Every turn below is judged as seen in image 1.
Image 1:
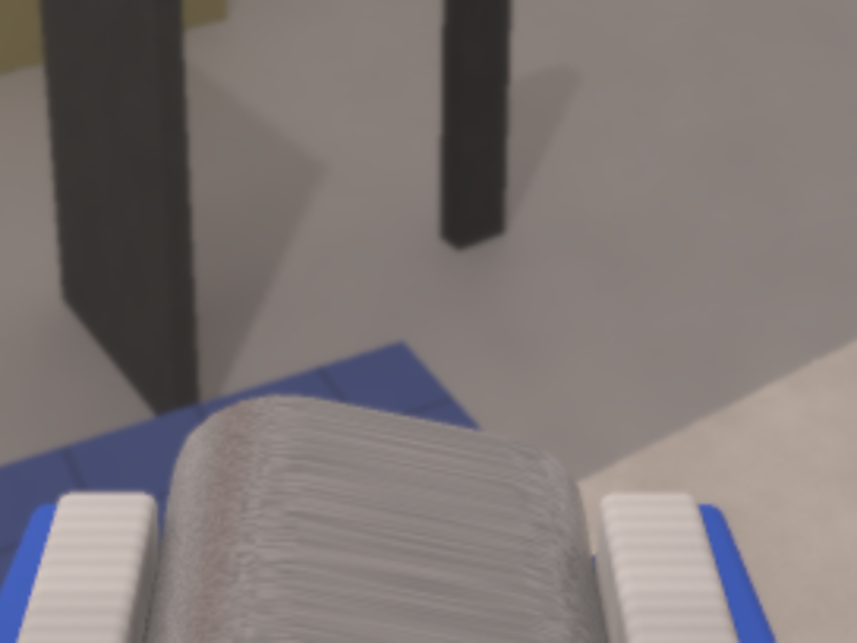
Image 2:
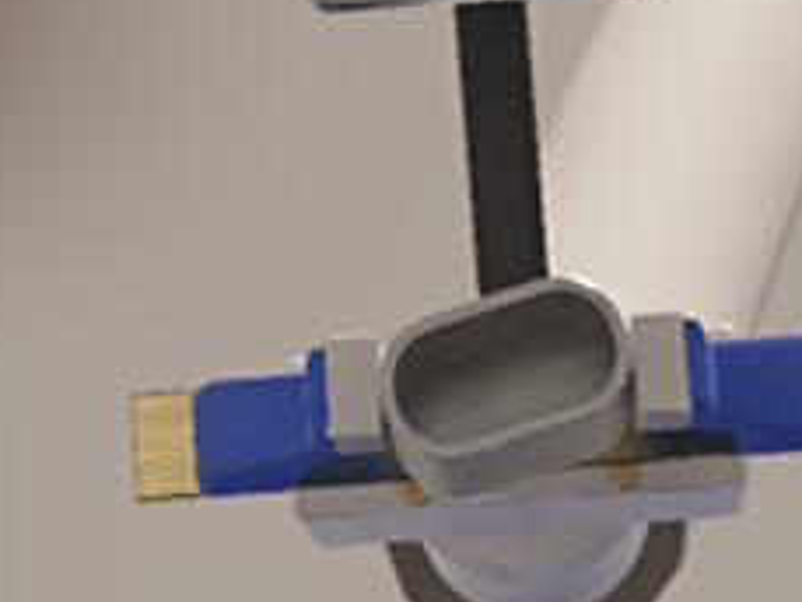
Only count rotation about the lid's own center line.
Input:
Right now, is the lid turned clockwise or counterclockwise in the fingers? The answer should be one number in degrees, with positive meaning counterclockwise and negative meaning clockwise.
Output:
-14
